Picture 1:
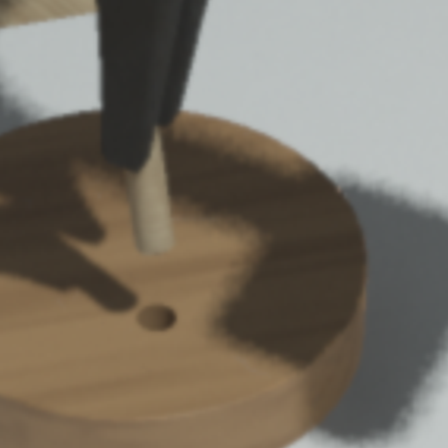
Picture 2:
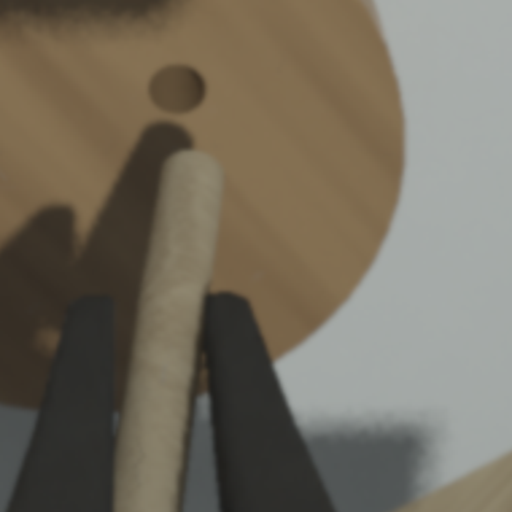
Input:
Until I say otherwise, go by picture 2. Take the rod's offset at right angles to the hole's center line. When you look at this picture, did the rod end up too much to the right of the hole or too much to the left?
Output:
right

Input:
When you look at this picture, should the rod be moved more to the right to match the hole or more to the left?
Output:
left

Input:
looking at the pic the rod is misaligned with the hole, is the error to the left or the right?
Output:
to the right

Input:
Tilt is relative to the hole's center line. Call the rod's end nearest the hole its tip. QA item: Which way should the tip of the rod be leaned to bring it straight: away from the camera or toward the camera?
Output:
The tip should be leaned 11° away from the camera.

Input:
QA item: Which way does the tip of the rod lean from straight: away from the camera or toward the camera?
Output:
The tip leans 11° toward the camera.

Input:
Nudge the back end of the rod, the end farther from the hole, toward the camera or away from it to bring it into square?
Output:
Toward the camera

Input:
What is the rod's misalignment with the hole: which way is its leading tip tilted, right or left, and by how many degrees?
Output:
Right, 6 degrees

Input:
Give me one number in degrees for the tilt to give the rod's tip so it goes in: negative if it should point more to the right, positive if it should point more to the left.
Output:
+6°

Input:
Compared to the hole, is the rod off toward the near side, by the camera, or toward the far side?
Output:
Toward the near side, 0.6 mm.

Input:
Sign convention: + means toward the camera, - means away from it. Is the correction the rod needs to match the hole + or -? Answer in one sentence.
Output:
The correction is -.
